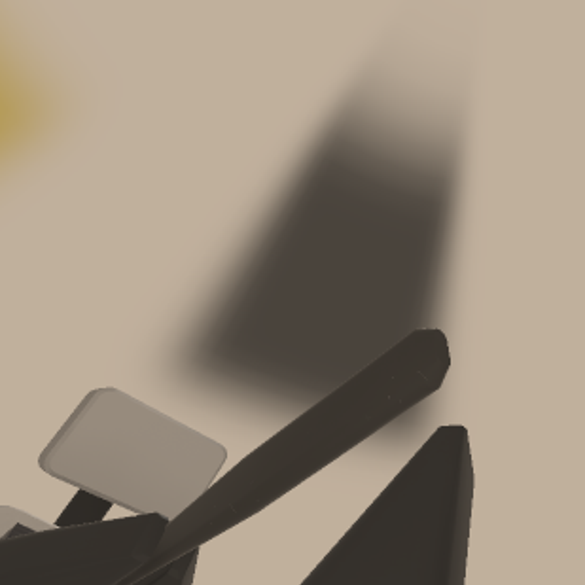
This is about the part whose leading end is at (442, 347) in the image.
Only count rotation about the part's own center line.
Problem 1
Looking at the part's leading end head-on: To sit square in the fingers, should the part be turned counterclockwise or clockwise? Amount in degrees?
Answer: clockwise, 18°
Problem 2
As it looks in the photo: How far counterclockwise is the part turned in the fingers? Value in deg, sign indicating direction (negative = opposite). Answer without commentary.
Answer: 18
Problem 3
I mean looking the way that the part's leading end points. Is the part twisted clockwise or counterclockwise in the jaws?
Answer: clockwise
